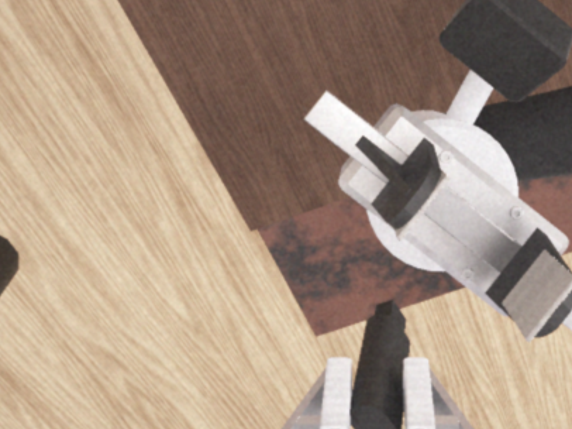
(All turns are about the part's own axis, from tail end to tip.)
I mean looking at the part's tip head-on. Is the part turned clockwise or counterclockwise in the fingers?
clockwise

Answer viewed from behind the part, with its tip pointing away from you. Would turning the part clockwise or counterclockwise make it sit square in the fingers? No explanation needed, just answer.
clockwise

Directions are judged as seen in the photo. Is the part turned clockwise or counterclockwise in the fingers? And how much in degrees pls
counterclockwise, 29 degrees

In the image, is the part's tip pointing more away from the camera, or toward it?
away

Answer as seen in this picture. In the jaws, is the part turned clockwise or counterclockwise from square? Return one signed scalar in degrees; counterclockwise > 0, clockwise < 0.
+29
